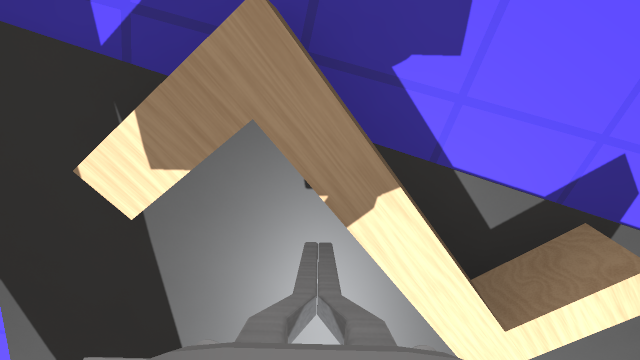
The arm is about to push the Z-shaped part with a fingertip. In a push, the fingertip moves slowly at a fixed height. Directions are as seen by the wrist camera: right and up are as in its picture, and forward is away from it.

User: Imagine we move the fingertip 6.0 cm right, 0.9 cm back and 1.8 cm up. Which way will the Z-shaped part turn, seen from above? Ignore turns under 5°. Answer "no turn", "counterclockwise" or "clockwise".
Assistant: no turn
